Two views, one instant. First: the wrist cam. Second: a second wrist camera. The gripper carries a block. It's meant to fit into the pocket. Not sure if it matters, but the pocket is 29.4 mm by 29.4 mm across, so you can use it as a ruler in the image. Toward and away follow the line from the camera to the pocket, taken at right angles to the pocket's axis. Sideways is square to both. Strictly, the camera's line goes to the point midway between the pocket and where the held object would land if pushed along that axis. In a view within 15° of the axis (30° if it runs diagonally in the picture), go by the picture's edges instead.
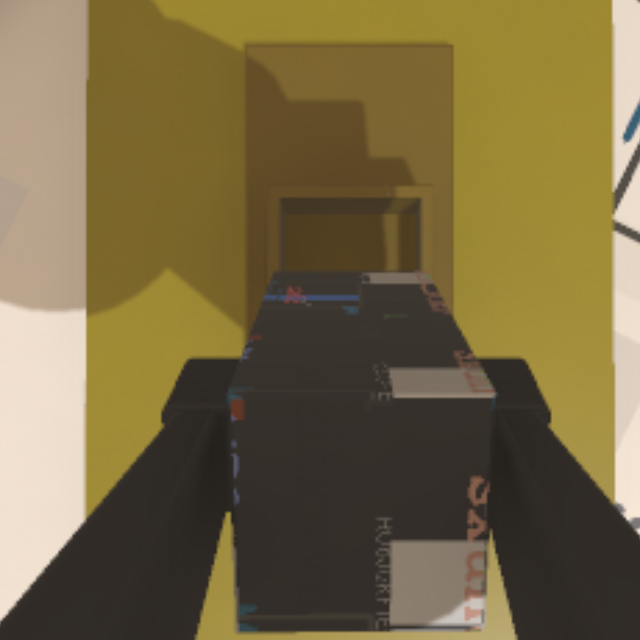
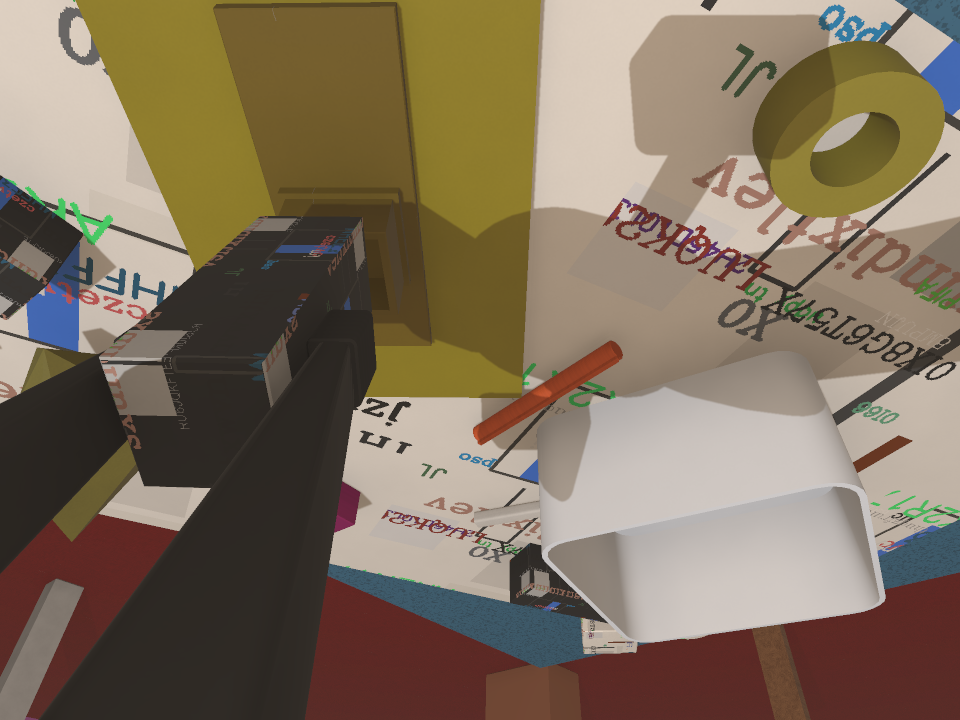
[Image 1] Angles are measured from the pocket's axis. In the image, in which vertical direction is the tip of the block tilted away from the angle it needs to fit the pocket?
Up
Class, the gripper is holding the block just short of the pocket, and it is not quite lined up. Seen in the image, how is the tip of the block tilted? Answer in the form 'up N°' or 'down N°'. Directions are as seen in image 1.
up 17.8°
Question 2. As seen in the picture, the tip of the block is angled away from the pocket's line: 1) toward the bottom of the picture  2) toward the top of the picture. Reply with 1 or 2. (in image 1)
2
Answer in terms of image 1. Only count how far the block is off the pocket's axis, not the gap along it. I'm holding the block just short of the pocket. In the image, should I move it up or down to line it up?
up
